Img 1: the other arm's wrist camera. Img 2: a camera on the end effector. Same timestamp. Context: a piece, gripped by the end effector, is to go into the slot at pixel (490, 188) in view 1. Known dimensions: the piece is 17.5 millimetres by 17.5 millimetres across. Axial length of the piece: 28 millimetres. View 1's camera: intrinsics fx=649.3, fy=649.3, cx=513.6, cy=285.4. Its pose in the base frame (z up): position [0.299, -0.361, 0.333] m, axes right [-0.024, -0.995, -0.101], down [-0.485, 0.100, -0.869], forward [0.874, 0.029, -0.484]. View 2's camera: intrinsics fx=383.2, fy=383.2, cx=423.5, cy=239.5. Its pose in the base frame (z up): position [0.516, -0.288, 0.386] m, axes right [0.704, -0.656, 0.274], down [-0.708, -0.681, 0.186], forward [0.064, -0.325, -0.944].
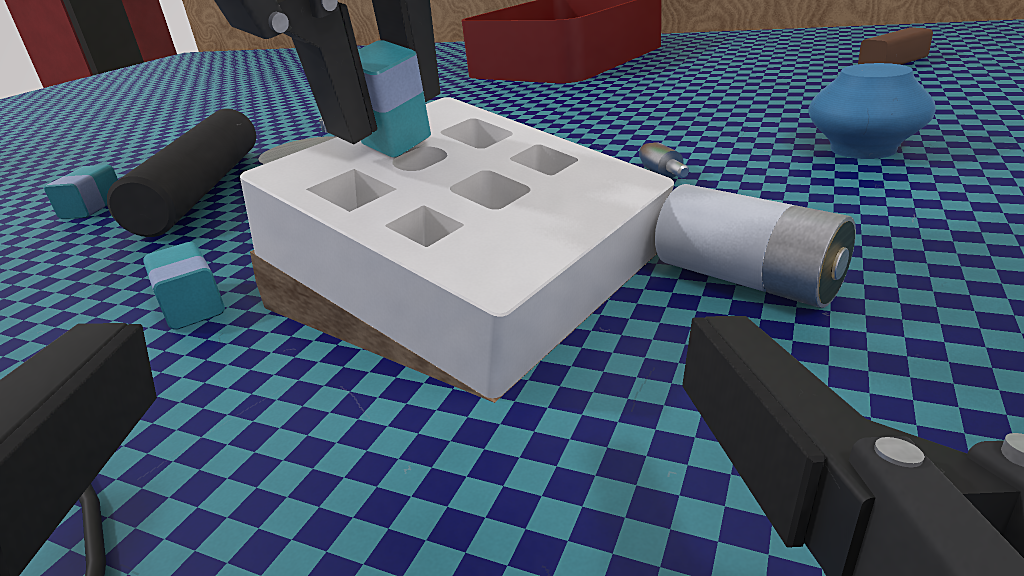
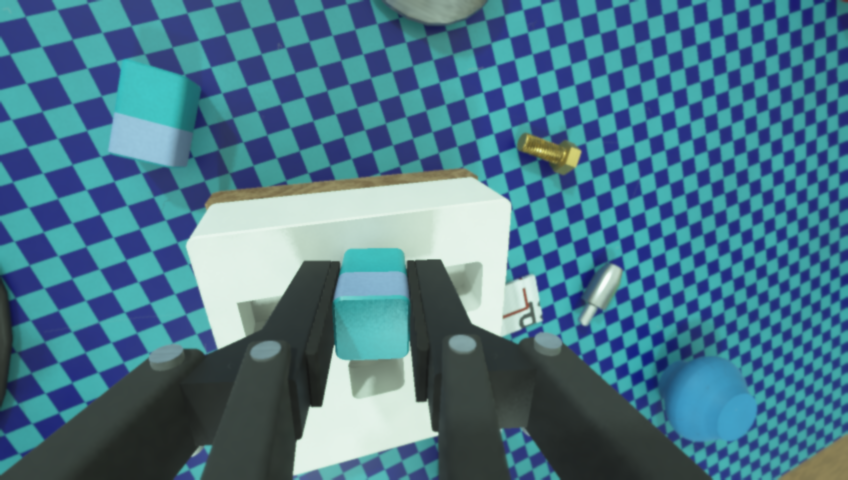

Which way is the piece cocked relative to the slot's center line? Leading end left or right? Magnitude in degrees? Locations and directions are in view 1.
Right, 9°

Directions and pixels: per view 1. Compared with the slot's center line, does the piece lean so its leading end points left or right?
Right

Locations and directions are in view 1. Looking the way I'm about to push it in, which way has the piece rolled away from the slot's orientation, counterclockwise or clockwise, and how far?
Clockwise, 3°.

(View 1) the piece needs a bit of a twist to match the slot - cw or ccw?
ccw

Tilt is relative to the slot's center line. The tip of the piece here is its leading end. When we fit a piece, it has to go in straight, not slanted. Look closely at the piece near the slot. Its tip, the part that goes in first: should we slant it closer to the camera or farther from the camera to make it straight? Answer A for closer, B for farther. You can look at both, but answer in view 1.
A

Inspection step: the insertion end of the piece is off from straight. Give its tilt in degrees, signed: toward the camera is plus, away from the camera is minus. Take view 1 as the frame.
-7°

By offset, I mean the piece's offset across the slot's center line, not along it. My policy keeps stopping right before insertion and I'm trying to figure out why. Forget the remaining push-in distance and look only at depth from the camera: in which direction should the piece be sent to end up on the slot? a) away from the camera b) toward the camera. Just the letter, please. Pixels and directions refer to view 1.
b

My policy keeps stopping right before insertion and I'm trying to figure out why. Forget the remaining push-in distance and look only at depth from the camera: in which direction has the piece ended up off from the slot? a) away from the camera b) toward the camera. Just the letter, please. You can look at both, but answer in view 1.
a
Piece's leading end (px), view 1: (396, 139)
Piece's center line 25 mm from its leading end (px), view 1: (379, 65)
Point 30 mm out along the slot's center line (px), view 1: (496, 89)
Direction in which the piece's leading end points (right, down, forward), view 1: [0.07, 0.72, 0.69]
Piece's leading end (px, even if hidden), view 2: (374, 274)
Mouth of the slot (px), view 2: (377, 374)
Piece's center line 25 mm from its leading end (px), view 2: (372, 322)
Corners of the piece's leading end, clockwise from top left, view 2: (346, 249), (402, 249), (401, 297), (348, 298)
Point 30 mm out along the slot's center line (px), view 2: (397, 450)
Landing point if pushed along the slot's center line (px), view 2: (373, 271)
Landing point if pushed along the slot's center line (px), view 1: (396, 144)

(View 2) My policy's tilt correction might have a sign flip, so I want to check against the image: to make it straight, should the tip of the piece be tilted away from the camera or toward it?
The tip should be tilted toward the camera.
